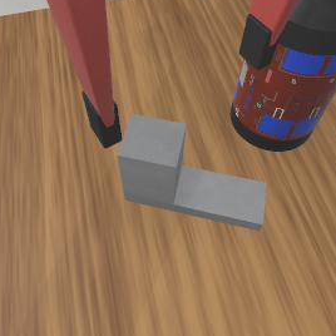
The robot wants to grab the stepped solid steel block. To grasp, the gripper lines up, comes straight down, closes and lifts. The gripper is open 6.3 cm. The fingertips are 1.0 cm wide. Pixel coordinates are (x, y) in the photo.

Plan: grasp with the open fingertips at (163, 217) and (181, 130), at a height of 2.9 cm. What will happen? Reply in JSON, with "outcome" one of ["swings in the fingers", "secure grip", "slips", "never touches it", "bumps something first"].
{"outcome": "secure grip"}
